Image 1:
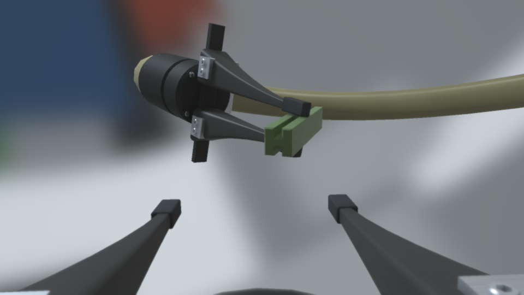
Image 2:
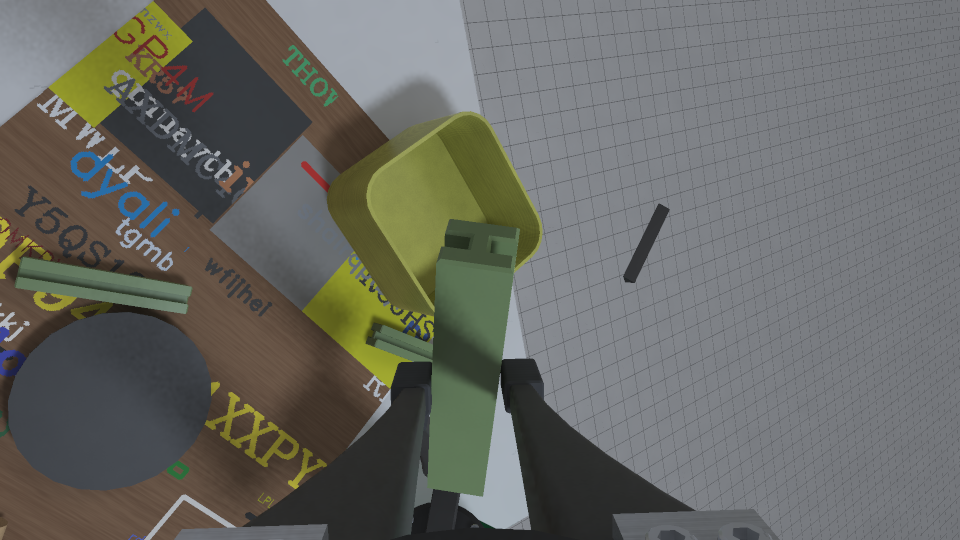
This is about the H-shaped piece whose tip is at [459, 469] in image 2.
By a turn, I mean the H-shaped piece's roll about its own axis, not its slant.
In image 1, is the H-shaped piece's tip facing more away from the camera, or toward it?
Toward

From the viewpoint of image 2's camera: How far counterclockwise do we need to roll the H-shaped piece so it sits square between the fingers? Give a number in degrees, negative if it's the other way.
9.5
